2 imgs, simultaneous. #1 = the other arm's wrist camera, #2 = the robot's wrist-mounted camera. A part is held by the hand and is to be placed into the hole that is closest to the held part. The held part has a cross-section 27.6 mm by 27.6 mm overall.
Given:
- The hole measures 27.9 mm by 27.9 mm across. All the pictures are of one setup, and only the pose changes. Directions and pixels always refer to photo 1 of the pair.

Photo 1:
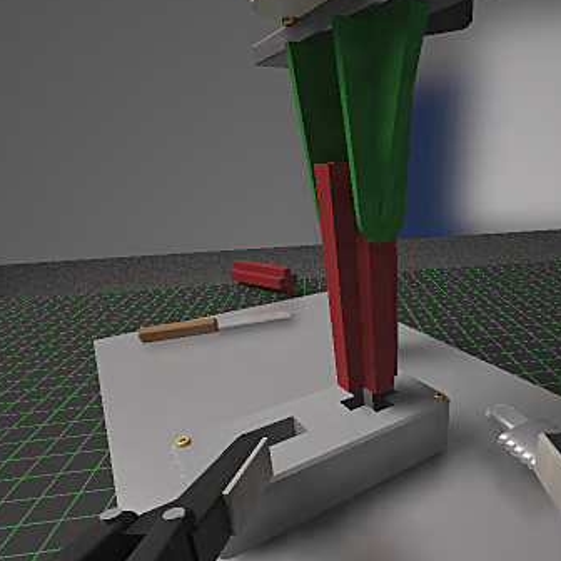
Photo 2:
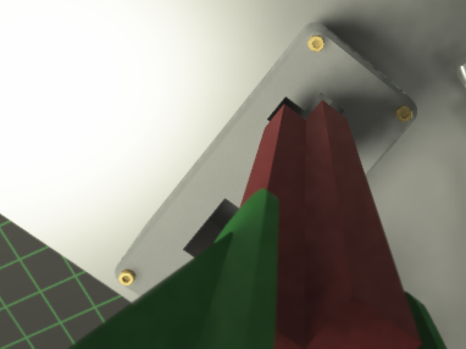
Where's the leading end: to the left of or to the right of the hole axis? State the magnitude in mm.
0.0 mm

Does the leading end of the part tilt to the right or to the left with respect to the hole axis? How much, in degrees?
0 deg

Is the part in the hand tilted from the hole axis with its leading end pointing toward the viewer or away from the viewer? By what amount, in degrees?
0 deg

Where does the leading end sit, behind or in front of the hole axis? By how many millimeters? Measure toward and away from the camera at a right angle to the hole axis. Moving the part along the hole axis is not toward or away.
0.0 mm
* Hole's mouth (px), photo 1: (369, 396)
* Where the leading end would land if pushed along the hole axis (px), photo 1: (369, 396)

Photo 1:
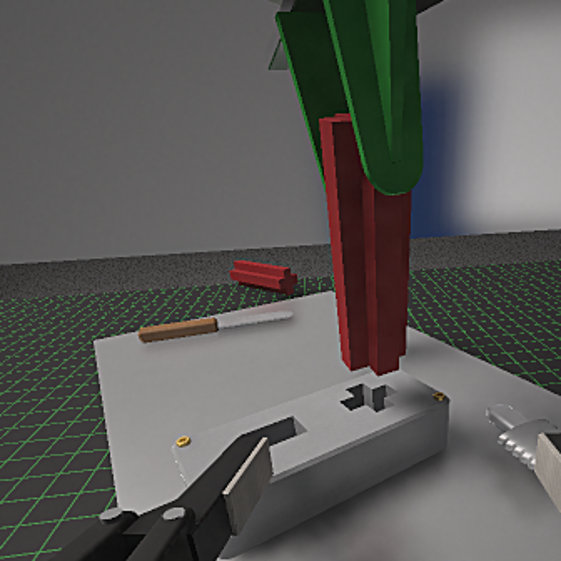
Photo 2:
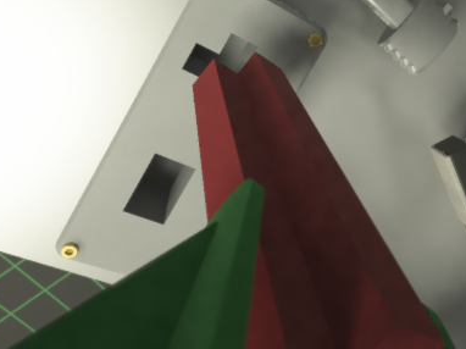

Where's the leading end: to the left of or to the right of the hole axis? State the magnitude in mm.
3.4 mm right

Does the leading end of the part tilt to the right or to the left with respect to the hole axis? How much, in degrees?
1 deg left

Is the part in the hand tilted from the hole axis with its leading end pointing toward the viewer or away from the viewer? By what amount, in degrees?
9 deg away

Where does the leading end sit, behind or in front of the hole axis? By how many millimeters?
2.3 mm in front
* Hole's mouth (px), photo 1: (369, 396)
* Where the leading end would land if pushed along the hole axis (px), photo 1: (376, 398)
